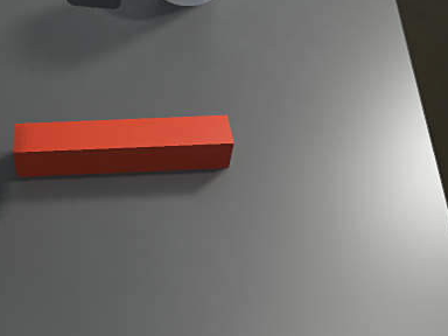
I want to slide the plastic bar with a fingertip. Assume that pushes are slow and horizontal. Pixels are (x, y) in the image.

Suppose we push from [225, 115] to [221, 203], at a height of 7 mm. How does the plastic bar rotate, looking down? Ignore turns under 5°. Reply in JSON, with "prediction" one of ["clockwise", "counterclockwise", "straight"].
{"prediction": "clockwise"}
